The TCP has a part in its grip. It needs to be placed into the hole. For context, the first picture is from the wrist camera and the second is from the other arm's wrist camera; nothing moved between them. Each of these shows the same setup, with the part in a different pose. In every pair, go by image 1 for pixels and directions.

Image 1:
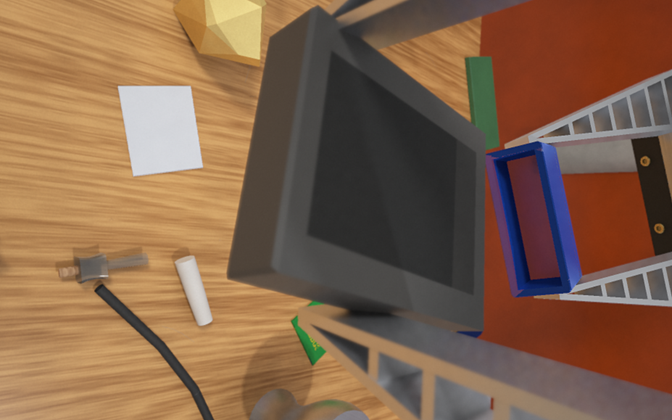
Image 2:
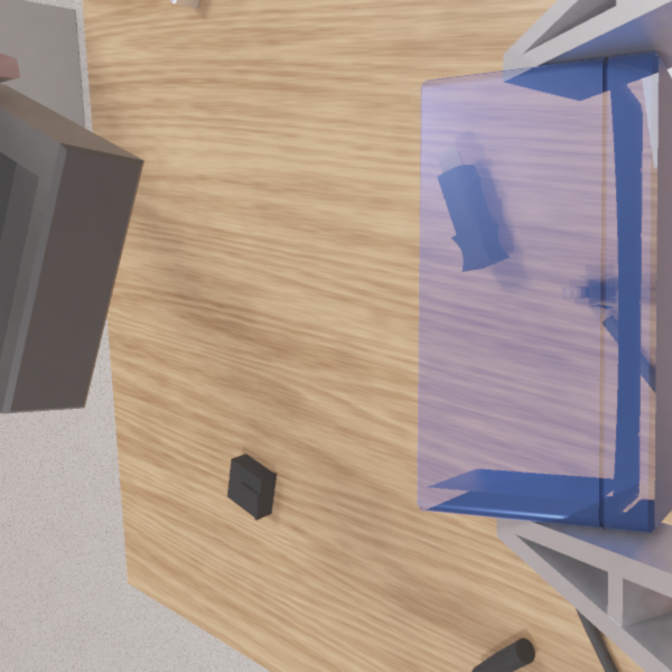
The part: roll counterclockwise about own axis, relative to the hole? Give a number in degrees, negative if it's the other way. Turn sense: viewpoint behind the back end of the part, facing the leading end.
-2.4

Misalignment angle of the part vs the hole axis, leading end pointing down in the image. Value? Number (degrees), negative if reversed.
+20.0

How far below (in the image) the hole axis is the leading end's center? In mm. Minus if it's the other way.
-3

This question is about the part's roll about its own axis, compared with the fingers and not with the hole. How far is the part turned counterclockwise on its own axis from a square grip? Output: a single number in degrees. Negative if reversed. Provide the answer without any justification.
+12.4

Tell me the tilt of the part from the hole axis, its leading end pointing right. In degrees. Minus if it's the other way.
+15.5
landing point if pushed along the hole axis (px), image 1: (526, 213)

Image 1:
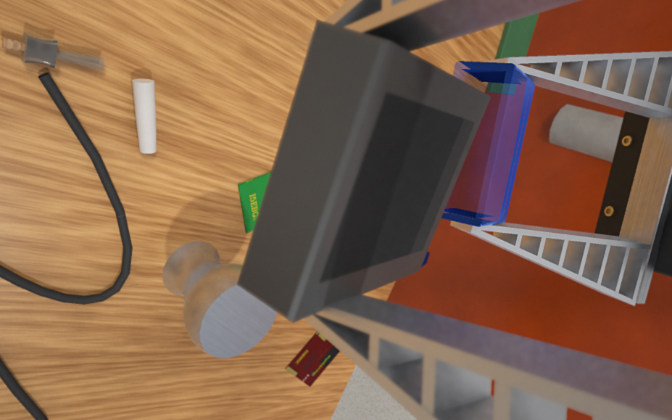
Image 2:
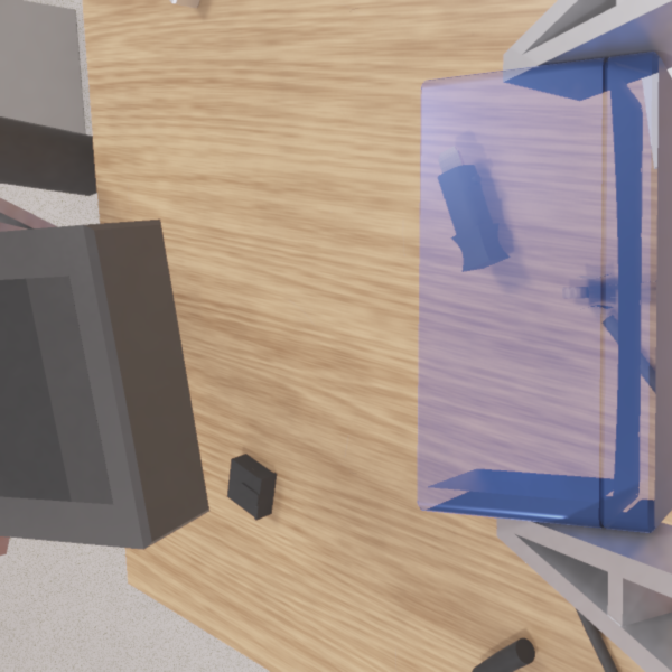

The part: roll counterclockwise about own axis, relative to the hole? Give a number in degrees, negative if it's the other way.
-11.9

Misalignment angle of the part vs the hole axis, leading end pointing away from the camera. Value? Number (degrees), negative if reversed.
+2.1

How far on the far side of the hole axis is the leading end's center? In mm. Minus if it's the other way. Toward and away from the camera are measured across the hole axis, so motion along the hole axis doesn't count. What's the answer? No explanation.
-8

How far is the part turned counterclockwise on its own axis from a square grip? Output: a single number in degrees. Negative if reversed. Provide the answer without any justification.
-21.6

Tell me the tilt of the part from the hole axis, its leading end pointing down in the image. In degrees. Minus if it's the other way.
-1.3
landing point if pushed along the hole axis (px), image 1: (483, 182)

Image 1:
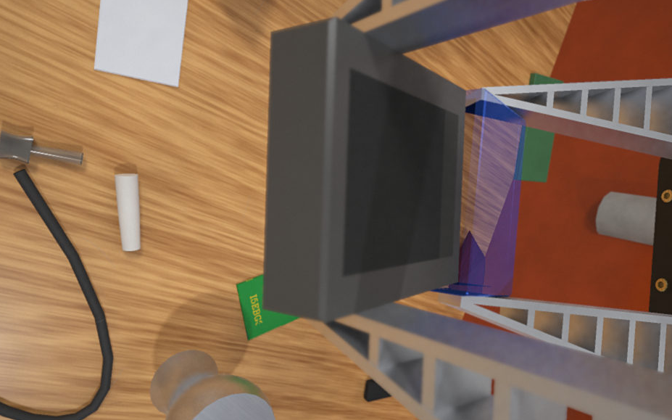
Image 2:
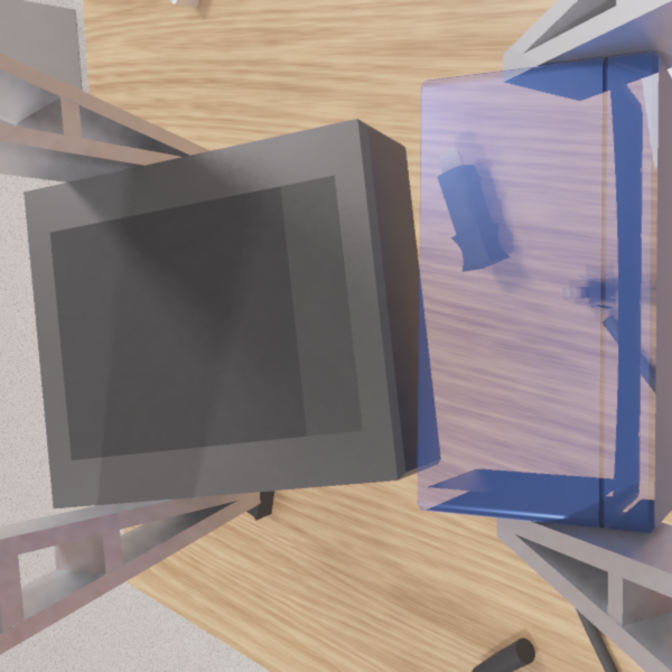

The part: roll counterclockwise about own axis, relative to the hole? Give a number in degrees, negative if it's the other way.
-0.3

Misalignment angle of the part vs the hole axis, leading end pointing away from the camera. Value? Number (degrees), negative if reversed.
+7.6

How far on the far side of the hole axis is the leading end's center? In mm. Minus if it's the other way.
-2

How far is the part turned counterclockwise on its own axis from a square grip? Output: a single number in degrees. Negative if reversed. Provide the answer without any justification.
0.0

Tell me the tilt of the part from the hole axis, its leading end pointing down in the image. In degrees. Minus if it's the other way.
-5.5
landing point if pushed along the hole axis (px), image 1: (449, 190)
